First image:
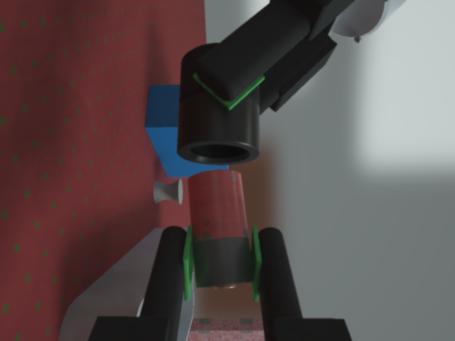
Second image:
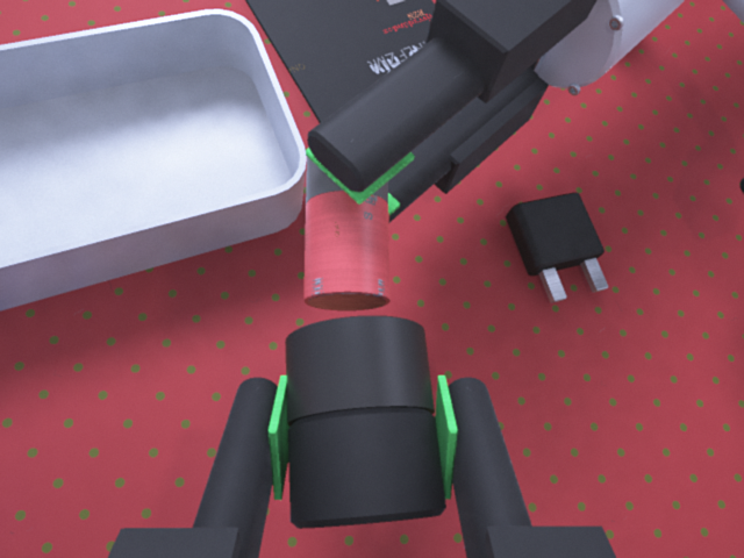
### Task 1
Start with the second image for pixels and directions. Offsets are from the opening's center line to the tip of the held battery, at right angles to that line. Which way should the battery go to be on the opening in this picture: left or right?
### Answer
right
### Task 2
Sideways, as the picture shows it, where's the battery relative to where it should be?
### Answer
Too far left
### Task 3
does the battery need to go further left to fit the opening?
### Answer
no
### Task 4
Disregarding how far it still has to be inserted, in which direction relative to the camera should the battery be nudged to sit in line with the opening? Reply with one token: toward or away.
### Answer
toward
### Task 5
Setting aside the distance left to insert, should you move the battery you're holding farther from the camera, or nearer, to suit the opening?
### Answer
Nearer
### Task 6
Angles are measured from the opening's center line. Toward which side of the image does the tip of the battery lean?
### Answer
Left
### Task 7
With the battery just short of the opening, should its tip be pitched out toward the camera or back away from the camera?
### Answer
Out toward the camera
